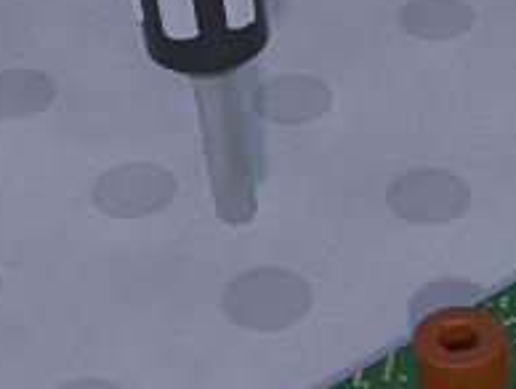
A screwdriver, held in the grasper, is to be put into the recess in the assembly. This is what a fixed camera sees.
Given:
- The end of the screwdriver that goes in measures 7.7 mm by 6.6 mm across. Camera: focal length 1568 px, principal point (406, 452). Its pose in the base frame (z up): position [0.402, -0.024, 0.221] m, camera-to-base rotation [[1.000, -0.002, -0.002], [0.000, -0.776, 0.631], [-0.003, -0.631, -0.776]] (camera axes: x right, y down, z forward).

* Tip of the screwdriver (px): (237, 214)
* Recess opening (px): (458, 335)
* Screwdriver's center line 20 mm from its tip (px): (222, 123)
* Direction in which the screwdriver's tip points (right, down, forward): [0.06, 0.68, 0.73]
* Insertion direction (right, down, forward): [0.06, 0.68, 0.73]
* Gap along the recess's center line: 0.0135 m
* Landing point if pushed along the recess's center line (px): (247, 271)
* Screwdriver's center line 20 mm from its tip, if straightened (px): (222, 123)
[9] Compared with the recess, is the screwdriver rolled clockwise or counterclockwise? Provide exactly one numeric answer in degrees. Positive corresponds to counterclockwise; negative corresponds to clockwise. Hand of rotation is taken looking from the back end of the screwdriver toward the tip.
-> 1
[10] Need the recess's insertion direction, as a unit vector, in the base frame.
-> [0.05, -0.07, -1.00]
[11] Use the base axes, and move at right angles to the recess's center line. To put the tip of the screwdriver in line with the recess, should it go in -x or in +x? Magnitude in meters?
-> 0.0394 m +x
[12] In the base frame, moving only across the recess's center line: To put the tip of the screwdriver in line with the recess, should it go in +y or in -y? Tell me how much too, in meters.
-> 0.0200 m -y
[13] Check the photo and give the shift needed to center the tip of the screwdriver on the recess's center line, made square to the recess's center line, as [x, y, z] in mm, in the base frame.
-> [39.4, -20.0, 3.6]
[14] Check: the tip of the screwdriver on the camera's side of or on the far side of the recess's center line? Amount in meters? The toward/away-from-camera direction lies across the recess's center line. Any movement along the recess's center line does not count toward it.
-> 0.0240 m to the far side
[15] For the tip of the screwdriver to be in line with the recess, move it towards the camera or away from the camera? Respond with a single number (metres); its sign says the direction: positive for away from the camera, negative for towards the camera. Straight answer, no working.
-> -0.0240
